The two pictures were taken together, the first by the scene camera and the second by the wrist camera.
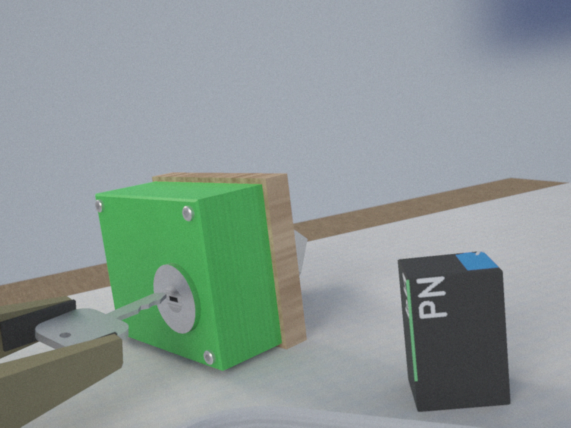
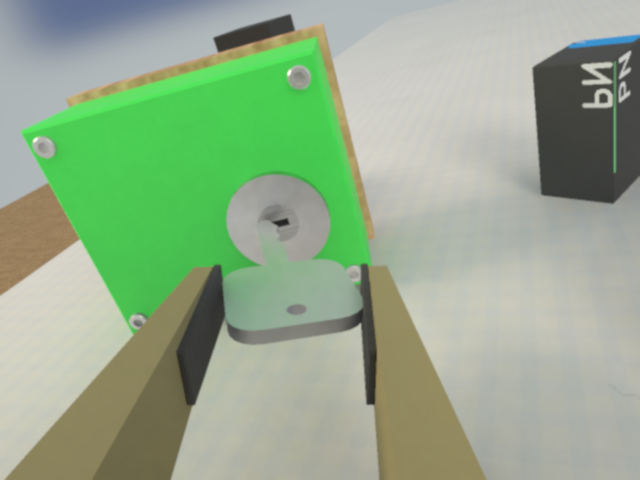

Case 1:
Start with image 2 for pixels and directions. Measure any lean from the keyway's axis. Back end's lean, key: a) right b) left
a
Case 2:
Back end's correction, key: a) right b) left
b
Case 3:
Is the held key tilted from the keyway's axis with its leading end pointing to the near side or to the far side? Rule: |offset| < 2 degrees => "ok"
Far side
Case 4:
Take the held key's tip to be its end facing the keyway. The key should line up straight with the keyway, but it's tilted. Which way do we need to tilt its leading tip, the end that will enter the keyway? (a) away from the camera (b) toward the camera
b
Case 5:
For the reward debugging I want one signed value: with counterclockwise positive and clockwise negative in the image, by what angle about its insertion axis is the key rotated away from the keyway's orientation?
-14°
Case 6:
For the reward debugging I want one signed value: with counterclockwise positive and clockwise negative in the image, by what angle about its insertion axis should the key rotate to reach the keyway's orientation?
14°
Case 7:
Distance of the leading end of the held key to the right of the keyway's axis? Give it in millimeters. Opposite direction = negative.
-4
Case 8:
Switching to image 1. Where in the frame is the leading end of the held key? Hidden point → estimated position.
[164, 295]
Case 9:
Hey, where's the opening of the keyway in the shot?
[173, 299]
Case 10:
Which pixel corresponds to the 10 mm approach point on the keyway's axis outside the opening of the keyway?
[153, 306]
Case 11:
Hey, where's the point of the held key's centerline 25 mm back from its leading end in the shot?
[121, 314]
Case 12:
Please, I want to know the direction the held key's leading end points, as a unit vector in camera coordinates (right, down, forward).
[0.53, -0.20, 0.83]
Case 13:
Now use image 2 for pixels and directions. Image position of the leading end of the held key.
[265, 223]
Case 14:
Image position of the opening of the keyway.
[278, 223]
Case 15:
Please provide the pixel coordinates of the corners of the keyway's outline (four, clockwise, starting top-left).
[266, 222], [287, 217], [290, 224], [269, 229]
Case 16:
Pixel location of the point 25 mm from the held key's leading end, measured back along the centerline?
[277, 258]
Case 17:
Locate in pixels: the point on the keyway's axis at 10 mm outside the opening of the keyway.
[275, 239]
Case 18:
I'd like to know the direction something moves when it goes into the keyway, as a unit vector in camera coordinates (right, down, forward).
[0.00, -0.46, 0.89]
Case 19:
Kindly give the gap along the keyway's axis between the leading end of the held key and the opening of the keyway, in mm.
2
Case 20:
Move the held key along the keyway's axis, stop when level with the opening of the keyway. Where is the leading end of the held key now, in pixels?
[265, 220]
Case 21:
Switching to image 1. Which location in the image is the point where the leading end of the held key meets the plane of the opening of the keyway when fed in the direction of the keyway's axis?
[168, 293]
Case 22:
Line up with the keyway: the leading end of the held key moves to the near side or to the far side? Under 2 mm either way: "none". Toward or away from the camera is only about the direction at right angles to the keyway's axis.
Near side
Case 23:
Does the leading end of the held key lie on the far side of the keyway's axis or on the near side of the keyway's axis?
Far side
